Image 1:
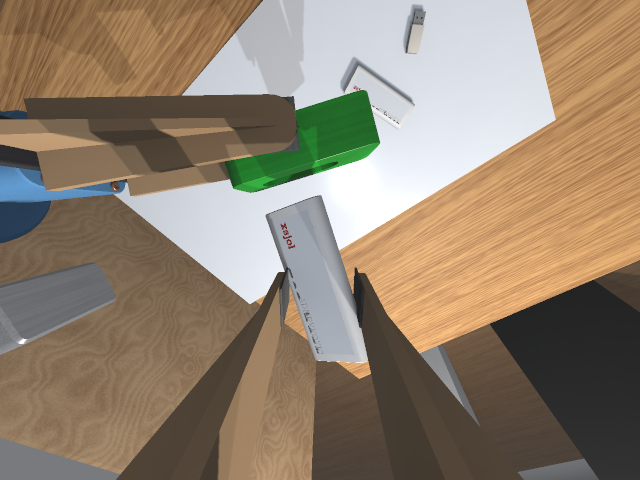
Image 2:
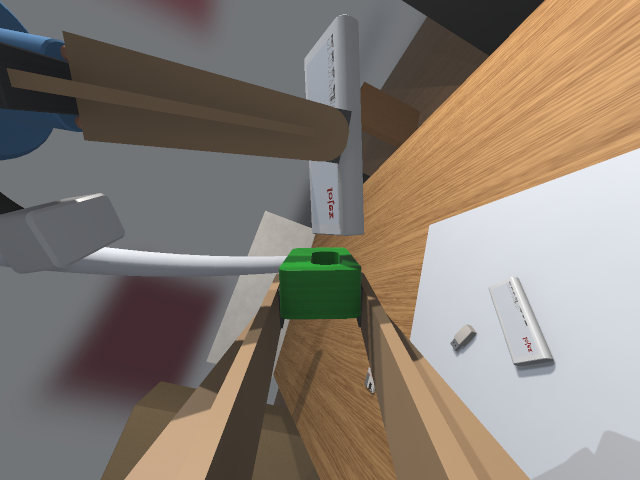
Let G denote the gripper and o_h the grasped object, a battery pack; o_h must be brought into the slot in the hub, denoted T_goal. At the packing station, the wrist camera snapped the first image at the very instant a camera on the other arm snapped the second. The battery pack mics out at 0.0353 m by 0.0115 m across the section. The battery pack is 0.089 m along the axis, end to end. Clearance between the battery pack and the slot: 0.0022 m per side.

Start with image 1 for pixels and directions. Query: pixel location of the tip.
(292, 205)

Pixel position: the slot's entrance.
(300, 174)

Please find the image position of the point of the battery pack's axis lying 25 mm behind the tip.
(306, 249)

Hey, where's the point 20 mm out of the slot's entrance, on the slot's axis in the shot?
(312, 212)

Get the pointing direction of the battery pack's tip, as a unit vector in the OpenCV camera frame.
[-0.31, -0.95, -0.10]

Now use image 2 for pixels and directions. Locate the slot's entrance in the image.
(325, 257)

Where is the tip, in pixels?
(335, 233)

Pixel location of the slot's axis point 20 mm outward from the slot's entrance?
(325, 220)

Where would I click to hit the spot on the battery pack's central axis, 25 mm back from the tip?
(334, 183)

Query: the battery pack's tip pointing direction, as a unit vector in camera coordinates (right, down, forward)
[0.04, 1.00, 0.09]

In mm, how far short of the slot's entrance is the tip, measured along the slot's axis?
13.4 mm

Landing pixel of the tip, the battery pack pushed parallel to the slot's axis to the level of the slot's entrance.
(336, 260)

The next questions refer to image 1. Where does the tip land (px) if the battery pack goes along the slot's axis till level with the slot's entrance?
(284, 180)

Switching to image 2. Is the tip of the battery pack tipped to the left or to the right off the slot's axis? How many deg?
2 degrees right

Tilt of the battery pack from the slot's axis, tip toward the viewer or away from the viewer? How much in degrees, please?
1 degree toward

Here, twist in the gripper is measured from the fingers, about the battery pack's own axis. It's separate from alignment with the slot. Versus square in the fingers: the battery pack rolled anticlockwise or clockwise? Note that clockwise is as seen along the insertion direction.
Anticlockwise

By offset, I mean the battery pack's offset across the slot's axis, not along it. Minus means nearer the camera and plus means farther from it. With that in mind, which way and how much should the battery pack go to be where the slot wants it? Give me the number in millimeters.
+9.1 mm

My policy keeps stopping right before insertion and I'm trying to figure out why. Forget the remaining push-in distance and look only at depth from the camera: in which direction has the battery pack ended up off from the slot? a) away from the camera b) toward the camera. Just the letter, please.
b

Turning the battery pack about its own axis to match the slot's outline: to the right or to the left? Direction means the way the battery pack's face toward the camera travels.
Left

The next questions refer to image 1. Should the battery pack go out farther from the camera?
No

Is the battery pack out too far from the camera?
Yes
